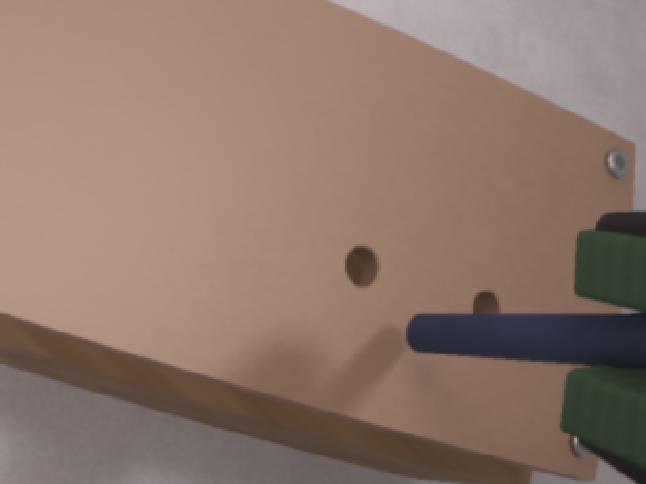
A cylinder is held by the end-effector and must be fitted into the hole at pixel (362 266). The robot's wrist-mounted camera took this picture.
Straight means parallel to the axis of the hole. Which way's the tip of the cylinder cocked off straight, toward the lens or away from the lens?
Away
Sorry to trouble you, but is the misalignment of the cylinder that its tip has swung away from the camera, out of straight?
Yes
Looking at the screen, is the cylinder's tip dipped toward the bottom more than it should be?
No
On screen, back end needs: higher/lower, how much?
Higher, 5°
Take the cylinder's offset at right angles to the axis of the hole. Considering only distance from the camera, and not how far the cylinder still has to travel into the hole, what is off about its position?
It is too far from the camera
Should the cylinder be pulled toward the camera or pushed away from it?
pulled
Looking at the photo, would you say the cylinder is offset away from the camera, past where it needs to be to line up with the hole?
Yes
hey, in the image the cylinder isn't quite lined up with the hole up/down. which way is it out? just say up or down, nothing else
down
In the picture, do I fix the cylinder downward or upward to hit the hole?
Fix it upward in the picture.
